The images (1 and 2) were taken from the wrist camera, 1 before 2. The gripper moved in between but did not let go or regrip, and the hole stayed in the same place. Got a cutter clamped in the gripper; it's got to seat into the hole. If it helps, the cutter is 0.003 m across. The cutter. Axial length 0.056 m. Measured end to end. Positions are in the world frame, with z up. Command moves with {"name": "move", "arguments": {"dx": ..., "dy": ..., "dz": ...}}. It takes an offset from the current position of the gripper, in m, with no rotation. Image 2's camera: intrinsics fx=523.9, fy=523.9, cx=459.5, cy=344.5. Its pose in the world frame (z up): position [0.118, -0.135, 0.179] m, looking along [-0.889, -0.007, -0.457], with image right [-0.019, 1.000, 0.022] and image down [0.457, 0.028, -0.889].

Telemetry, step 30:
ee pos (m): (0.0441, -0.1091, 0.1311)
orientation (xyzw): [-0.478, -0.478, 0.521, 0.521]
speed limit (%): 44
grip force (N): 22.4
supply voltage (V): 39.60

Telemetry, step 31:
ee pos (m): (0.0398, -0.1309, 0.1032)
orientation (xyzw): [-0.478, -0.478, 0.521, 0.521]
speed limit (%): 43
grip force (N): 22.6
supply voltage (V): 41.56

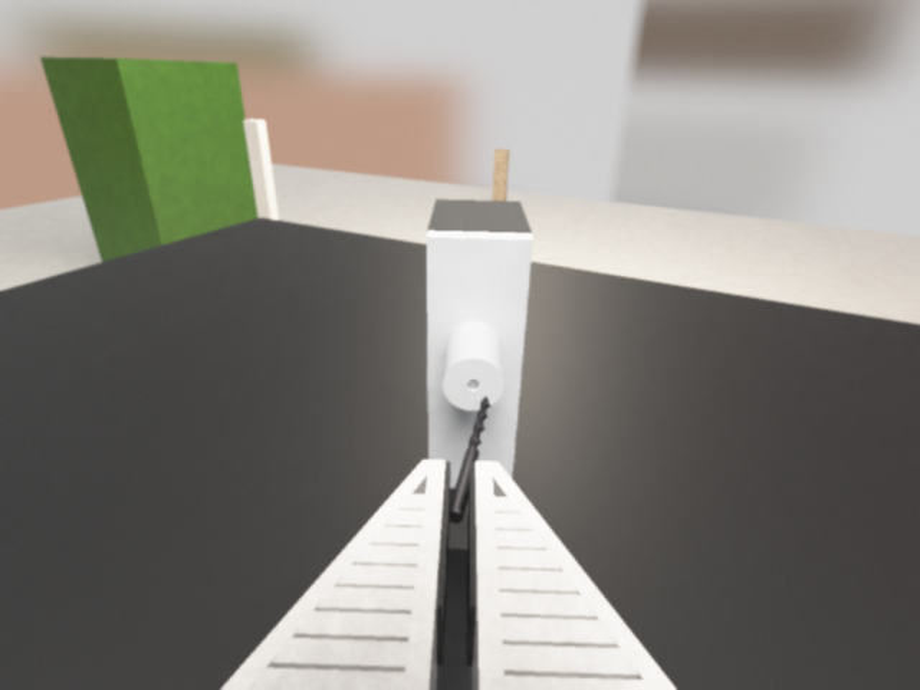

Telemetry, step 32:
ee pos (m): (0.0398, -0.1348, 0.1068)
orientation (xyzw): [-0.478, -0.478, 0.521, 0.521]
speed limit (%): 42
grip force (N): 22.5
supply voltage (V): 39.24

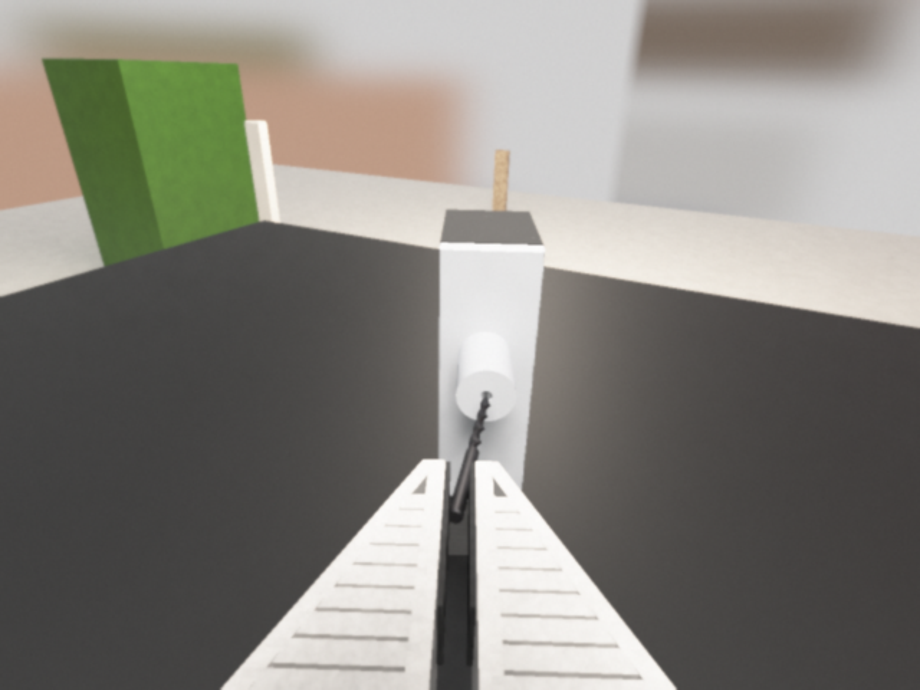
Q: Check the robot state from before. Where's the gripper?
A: (0.0398, -0.1348, 0.1068)
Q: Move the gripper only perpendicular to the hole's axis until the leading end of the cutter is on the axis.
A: {"name": "move", "arguments": {"dx": 0.0000, "dy": 0.0000, "dz": 0.0000}}
